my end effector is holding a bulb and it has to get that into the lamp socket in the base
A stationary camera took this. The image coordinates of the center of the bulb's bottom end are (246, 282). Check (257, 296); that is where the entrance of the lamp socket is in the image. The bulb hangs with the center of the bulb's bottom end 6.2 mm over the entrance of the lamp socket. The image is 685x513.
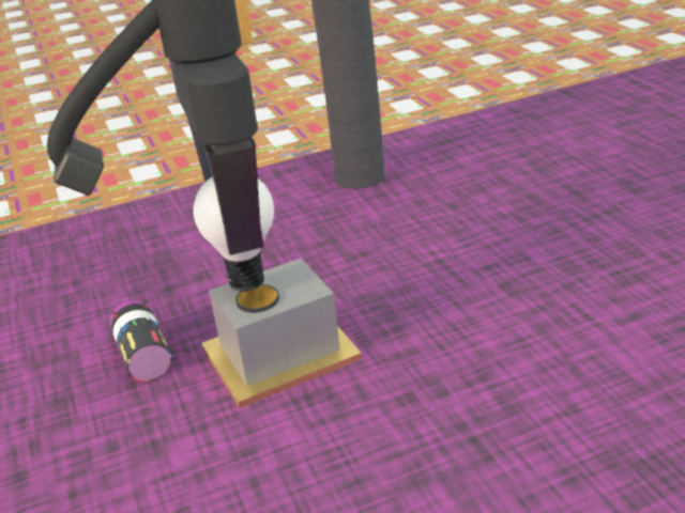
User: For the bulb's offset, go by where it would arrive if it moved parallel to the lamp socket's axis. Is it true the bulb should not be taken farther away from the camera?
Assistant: Yes
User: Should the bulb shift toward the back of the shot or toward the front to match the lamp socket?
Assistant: Toward the front
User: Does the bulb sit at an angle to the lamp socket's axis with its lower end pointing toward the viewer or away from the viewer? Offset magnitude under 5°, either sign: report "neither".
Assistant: neither
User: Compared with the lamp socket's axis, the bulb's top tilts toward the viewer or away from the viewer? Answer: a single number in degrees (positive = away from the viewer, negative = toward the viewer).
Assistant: 0
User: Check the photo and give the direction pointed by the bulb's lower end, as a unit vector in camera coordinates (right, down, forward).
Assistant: [0.09, 0.84, 0.53]
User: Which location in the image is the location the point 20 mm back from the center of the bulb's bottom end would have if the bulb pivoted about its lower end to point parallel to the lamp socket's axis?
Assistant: (242, 258)
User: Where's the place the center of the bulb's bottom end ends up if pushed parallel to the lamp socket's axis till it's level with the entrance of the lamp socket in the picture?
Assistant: (248, 289)
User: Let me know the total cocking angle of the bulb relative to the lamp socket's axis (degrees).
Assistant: 0°
